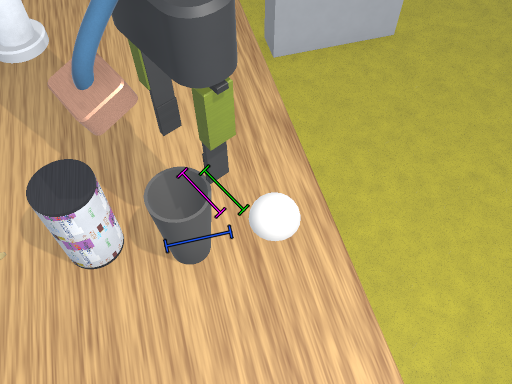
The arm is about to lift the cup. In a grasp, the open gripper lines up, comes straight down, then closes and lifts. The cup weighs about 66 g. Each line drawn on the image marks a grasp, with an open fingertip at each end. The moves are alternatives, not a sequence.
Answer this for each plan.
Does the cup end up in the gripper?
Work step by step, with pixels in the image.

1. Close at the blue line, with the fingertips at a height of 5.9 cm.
Open fingertips: [166, 246] and [230, 231]
Way in: a finger hits the cup at [156, 218].
Answer: No

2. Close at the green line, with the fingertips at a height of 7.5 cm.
Open fingertips: [204, 170] and [243, 209]
Way in: clear.
Between the pads: nothing. They close 0.7 cm to the side of it.
Answer: No
